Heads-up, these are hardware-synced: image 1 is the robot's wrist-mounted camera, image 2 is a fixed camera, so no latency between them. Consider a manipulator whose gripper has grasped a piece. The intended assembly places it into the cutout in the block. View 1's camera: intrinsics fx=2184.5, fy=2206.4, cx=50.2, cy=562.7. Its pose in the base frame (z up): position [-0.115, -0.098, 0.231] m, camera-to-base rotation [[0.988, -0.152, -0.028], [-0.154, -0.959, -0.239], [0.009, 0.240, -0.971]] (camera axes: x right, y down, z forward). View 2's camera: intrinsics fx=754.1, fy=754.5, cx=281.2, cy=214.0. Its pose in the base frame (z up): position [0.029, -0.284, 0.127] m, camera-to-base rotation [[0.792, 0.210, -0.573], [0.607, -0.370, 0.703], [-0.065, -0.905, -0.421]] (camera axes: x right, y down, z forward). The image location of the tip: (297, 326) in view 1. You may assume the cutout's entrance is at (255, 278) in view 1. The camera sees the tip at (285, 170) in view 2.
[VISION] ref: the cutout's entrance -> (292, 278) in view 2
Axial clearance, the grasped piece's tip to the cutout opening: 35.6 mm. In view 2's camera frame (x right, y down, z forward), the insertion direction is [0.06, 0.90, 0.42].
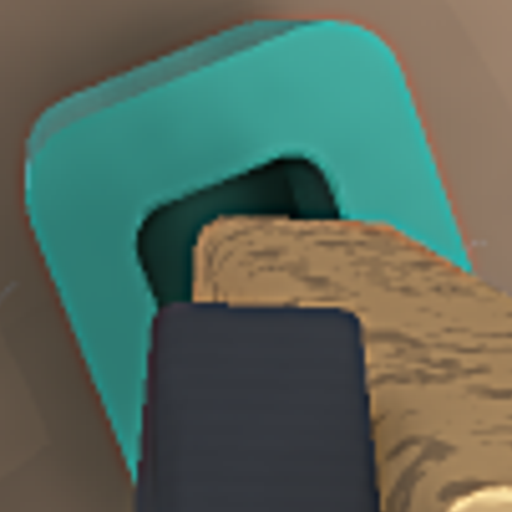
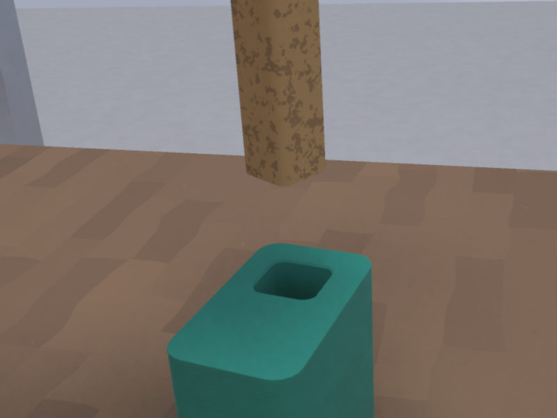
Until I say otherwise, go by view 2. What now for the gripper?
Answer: Turn the piece 24° counterclockwise, as seen from its tail end. Then guide it straight in.
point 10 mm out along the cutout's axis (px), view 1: (265, 291)
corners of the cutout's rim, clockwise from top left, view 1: (123, 222), (315, 143), (385, 334), (197, 410)
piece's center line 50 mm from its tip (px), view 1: (401, 445)
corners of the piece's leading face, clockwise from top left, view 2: (242, 172), (288, 154), (329, 168), (283, 188)
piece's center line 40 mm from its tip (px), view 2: (276, 30)
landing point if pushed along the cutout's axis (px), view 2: (293, 278)
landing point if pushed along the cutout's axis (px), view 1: (254, 277)
